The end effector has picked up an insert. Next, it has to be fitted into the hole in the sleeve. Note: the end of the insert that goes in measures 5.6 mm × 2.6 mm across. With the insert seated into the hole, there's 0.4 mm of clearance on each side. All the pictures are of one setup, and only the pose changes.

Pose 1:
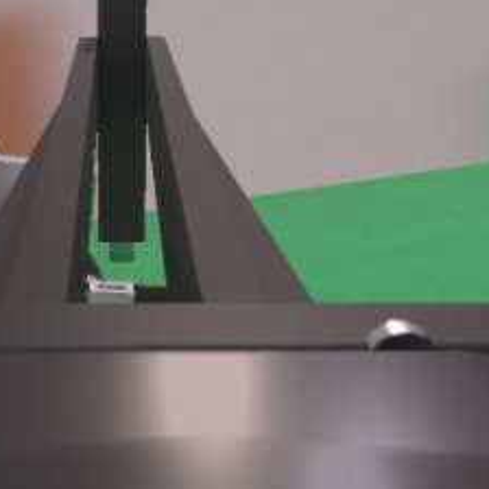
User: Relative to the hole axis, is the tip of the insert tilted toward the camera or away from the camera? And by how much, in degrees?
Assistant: away, 10°

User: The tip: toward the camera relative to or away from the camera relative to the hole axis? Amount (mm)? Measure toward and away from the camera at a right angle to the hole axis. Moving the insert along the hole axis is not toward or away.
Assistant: toward, 1.8 mm
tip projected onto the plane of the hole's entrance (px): (119, 290)

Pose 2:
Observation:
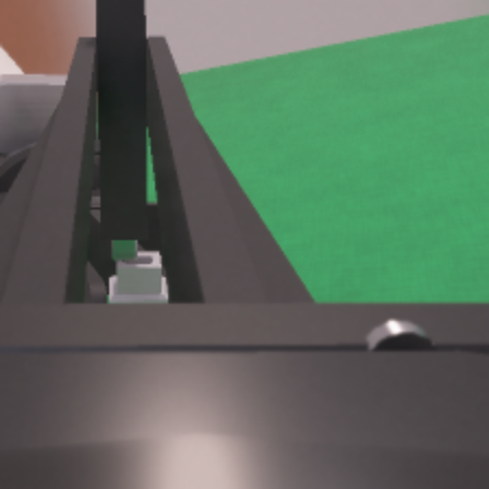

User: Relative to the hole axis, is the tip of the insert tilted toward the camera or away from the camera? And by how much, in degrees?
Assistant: away, 2°

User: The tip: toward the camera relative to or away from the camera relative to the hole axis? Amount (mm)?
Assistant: toward, 0.1 mm
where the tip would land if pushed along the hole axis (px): (124, 259)

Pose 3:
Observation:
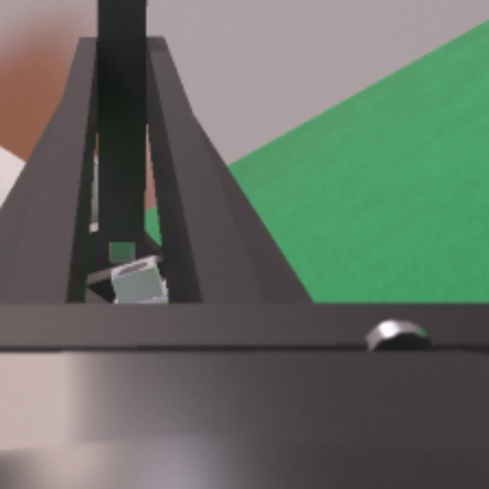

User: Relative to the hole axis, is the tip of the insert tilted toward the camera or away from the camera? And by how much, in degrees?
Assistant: away, 11°

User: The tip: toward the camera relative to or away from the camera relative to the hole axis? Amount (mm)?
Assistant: away, 1.1 mm
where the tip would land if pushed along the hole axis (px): (124, 269)
